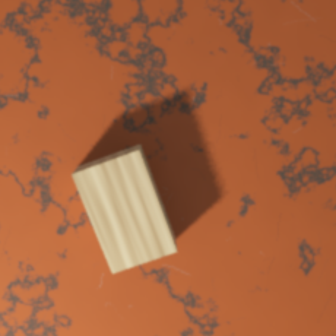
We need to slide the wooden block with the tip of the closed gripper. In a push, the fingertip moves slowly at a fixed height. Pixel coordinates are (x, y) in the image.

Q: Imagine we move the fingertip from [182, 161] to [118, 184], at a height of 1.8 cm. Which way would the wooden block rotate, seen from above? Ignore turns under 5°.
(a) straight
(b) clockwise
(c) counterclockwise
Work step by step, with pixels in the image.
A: In the image, it goes mostly left.
The center of mass is at [126, 208].
The push's line passes above the center of mass.
Pushing left, above the center of mass, turns it counterclockwise.
Answer: c
